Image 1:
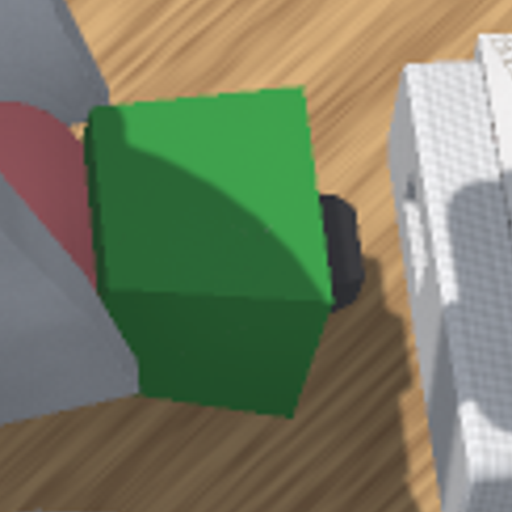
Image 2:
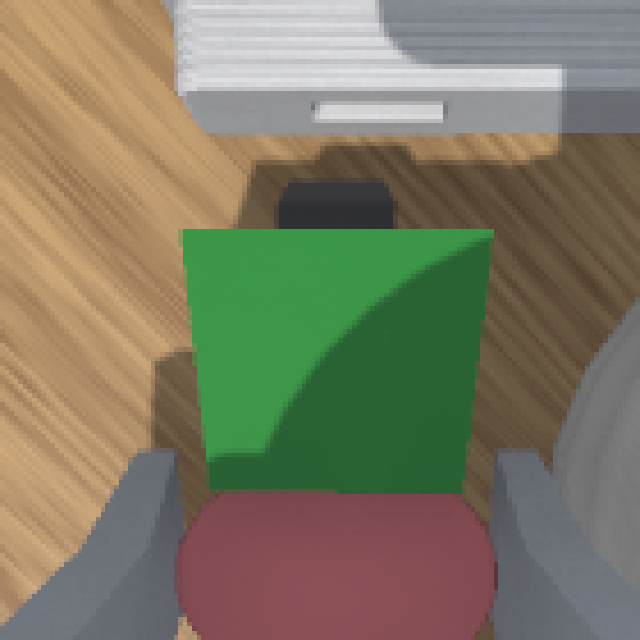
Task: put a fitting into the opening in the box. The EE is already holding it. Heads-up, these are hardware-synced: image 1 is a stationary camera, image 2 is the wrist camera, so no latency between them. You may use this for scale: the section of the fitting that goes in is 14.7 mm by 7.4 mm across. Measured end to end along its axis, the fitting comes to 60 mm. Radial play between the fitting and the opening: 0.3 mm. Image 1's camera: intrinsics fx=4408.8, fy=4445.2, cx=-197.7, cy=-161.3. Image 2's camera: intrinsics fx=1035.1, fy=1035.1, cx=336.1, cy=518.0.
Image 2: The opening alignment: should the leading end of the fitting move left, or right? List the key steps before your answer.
Tip at (336, 187), opening at (379, 112)
Gap along the axis ≈ 6.0 mm
Pushed straight in, it lands at (336, 138)
Its miss has a component of 42.7 px left
Scale that way ≈ 8.35 px/mm
Offset = 42.7 / 8.35 = 5.1 mm
So: right

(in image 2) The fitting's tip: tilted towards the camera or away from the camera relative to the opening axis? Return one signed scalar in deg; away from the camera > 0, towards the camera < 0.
5

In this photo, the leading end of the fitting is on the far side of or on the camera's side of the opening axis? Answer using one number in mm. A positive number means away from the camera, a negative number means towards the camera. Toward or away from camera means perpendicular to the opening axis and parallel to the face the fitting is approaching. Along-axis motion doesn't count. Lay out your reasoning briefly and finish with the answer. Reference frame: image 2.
Image 2: tip at (336, 187), opening at (379, 112)
Image 1: tip at (356, 253), opening at (415, 230)
Let g be the gap along the axis, d the offset away from image 2's camera, and s the offset to the right in image 2
s ≈ -5.1 mm
In image 2 it looks 8.7 mm out along the axis: 0.97 g + 0.23 d = 8.7
In image 1 it looks 3.0 mm across the axis (down is positive): 0.57 d + 0.82 s = 3.0
Solving: g = 6.0 mm, d = 12.6 mm
So: 12.6
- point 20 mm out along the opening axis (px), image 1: (269, 233)
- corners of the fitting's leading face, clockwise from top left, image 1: (355, 206), (365, 277), (356, 300), (347, 230)
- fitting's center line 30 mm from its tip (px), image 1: (144, 248)
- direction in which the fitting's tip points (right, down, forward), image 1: [0.99, 0.03, 0.10]
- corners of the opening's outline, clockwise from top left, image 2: (311, 103), (450, 103), (443, 121), (313, 121)
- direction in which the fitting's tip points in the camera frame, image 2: [0.00, -1.00, -0.06]
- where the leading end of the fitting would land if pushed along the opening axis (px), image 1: (398, 252)

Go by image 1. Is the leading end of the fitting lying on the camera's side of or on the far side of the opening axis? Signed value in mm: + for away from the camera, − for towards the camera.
13.4
